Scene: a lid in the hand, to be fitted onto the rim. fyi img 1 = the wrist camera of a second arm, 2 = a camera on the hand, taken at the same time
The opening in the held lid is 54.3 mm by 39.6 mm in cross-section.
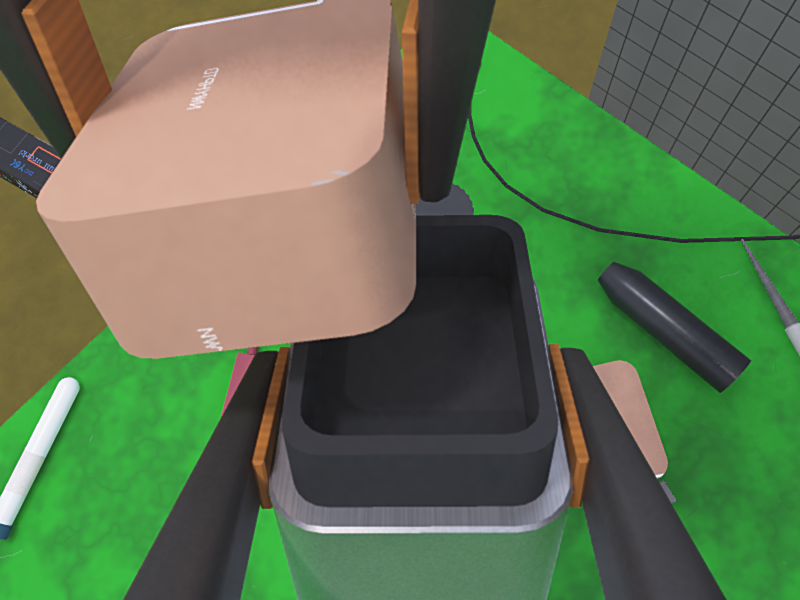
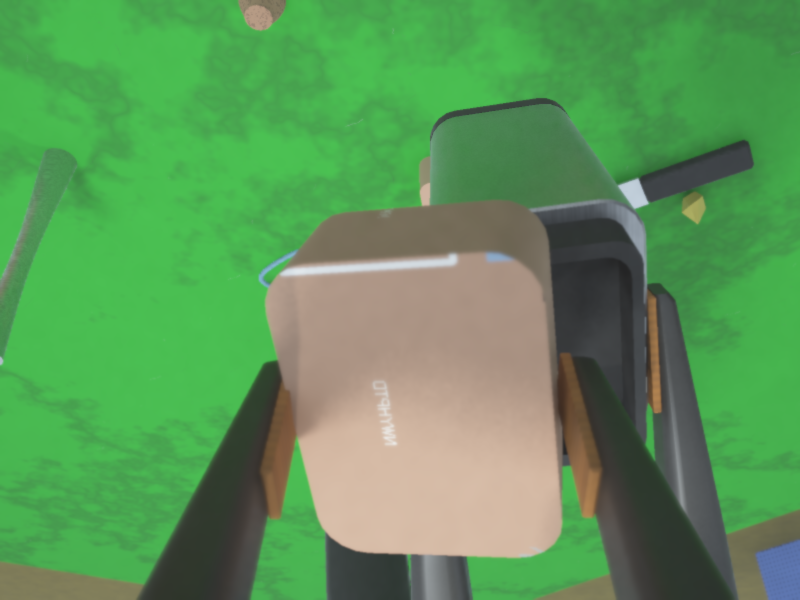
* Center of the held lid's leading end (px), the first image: (283, 220)
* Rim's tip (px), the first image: (418, 315)
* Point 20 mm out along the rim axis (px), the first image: (417, 215)
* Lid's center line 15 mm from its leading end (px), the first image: (256, 141)
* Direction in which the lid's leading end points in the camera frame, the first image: [0.18, 0.73, 0.66]
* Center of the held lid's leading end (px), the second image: (439, 349)
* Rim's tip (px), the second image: (551, 366)
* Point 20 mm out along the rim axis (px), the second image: (566, 423)
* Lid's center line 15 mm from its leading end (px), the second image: (427, 391)
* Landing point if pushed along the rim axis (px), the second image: (439, 325)
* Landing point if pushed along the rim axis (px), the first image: (291, 265)
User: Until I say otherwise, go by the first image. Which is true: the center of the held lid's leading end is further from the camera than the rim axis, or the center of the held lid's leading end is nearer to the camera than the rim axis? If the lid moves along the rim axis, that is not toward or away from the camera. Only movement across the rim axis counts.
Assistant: Further
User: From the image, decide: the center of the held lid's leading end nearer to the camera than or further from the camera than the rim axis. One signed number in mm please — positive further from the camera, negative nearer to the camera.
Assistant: 15.4
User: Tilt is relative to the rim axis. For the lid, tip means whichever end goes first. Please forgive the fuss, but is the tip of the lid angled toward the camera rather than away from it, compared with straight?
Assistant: Yes
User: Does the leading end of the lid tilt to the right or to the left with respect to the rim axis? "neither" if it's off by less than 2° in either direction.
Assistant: Right
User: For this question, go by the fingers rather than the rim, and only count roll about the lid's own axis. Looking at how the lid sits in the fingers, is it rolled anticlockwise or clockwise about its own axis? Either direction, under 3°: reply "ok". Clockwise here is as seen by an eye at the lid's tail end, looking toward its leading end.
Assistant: Anticlockwise
